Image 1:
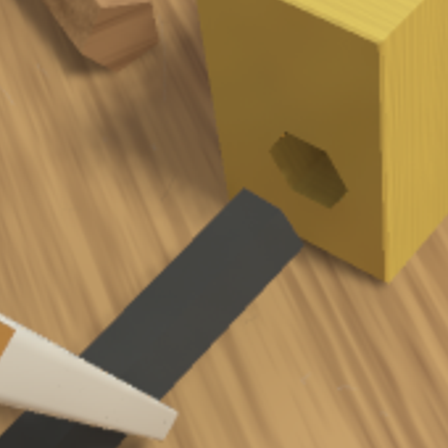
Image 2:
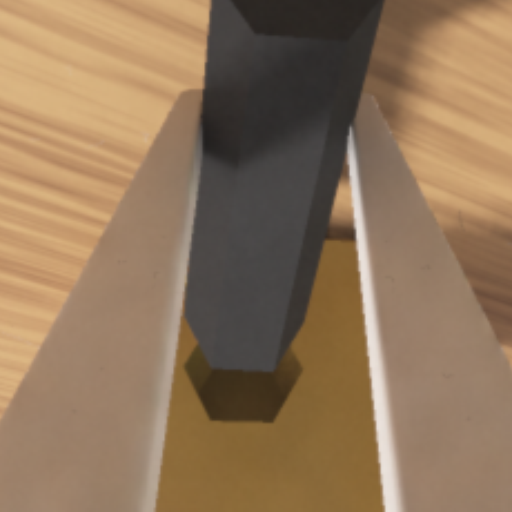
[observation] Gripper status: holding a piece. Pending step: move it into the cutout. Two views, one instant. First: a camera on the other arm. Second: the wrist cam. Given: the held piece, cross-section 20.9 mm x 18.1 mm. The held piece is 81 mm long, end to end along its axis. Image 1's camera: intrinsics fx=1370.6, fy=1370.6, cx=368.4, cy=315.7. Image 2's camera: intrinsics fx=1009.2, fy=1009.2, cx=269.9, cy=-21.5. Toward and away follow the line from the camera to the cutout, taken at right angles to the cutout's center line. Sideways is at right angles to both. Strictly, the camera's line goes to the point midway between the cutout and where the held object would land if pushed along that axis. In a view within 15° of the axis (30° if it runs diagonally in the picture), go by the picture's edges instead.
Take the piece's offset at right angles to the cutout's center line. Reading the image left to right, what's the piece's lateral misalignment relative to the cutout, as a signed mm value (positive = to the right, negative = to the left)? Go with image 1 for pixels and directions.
+1 mm

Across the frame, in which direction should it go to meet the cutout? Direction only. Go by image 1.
left

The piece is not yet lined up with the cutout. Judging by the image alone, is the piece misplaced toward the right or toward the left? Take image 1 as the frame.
Toward the right

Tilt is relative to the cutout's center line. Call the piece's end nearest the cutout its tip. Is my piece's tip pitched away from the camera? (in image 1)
No.

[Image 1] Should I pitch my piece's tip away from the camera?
Yes.

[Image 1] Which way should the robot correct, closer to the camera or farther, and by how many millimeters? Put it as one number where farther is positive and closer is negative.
-2 mm

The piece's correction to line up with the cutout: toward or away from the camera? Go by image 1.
Toward
